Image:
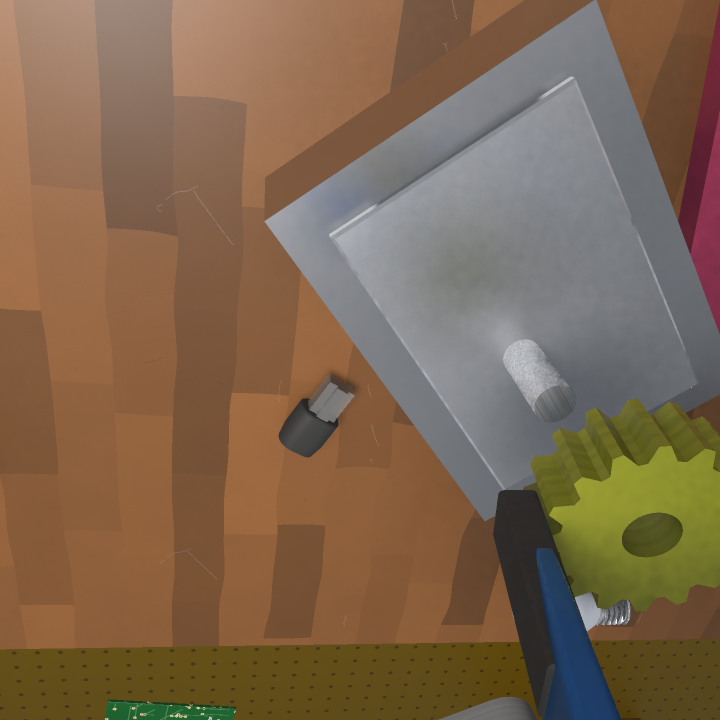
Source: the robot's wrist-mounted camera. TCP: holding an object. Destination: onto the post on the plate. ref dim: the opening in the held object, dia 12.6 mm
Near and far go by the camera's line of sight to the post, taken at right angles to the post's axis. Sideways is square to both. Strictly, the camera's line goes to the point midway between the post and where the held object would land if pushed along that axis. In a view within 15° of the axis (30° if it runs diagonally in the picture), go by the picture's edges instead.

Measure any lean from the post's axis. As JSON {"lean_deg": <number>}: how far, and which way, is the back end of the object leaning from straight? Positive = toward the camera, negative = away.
{"lean_deg": 5}

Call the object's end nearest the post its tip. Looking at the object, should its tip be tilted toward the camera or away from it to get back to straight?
toward

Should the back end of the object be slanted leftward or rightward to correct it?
It should be slanted rightward.

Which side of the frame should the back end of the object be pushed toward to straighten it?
Right

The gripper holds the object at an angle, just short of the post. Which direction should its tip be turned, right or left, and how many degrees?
Left, 5 degrees

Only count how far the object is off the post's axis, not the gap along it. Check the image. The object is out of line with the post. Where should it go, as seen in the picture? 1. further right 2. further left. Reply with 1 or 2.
2

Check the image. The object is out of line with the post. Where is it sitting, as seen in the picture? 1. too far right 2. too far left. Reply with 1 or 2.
1

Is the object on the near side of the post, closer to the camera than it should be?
No

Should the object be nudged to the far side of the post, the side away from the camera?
No

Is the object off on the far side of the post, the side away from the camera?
Yes
